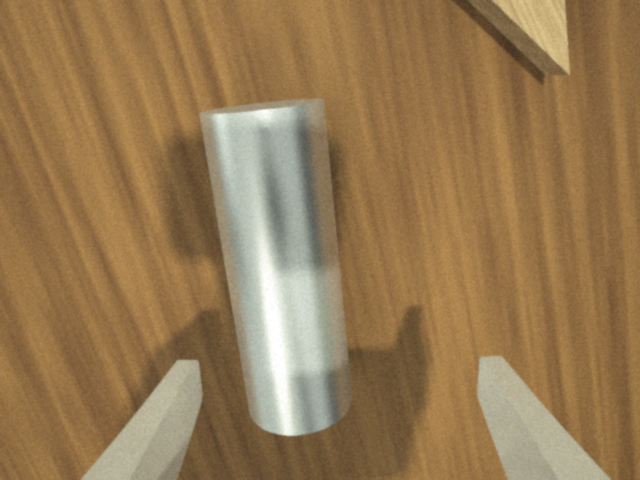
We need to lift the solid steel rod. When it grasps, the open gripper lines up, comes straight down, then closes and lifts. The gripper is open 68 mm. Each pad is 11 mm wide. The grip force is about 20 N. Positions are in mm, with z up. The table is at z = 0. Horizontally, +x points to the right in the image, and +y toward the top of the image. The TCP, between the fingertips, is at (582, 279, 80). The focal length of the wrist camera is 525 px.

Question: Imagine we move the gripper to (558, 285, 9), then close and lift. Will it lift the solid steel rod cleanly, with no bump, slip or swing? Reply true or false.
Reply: true

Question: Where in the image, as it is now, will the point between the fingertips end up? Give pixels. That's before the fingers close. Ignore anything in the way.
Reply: (271, 255)

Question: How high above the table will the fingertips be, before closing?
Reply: 9 mm
